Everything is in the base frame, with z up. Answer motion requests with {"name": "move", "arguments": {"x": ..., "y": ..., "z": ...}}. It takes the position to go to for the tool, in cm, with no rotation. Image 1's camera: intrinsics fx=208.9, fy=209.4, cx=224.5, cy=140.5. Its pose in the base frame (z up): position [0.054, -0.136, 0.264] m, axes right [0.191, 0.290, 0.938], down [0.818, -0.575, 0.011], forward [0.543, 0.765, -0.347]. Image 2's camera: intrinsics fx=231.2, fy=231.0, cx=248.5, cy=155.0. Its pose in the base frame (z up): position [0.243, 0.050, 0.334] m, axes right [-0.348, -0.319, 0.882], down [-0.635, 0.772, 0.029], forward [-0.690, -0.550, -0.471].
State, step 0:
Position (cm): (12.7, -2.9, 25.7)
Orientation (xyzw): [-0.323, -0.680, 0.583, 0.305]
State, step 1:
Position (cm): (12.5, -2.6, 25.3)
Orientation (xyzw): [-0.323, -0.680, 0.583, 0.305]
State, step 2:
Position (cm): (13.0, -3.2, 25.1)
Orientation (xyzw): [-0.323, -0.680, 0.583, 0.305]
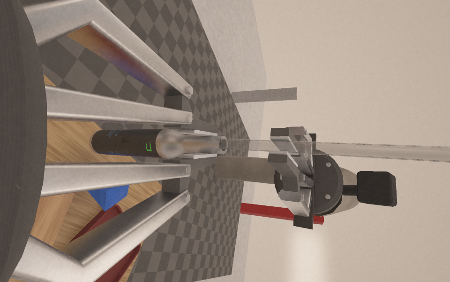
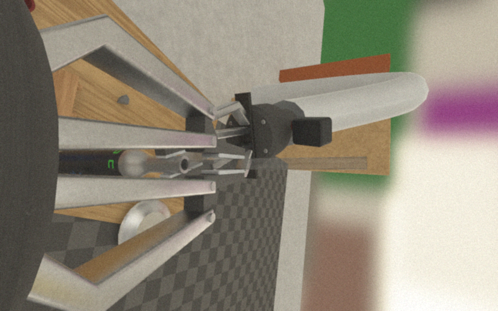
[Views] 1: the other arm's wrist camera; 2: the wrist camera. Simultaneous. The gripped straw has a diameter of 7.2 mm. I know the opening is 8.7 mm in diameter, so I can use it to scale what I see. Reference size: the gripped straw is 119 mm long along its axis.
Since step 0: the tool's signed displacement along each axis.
(0.3, -0.3, -0.6)
